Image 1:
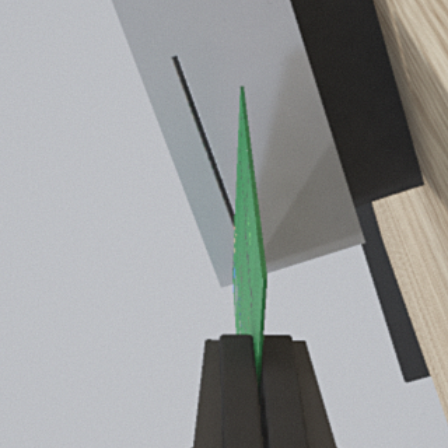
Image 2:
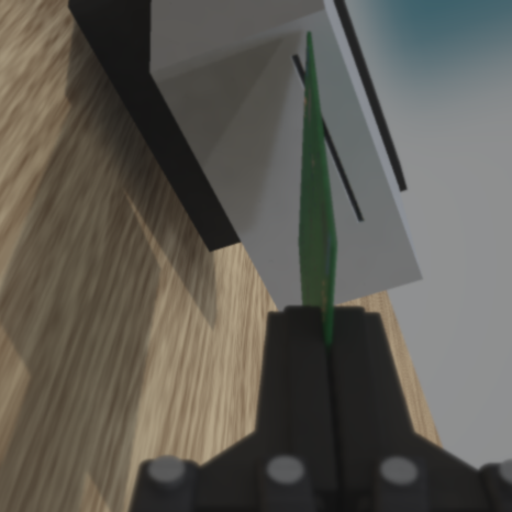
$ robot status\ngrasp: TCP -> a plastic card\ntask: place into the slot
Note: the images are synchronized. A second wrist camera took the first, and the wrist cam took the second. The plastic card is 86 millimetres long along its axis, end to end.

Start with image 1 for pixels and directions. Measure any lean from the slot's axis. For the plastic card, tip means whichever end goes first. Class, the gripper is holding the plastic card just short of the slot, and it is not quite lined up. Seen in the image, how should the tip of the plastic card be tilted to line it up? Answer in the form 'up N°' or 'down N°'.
down 11°
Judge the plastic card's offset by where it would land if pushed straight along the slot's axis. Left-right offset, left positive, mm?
-7.3 mm
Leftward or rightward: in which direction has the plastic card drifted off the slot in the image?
Rightward
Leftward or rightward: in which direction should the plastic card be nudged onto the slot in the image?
Leftward
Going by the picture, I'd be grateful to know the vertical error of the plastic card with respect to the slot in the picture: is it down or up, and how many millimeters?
Down, 6.1 mm
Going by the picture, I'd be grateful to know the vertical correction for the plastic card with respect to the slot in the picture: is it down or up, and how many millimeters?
Up, 6.1 mm
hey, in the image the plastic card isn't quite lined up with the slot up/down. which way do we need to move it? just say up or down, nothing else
up
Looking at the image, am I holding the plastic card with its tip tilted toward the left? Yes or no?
Yes
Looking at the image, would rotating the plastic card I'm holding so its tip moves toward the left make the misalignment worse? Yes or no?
Yes
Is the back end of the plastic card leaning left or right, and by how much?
Right, 4°
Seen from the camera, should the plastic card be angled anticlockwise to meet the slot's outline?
Yes
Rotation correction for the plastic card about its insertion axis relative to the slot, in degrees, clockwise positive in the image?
-21
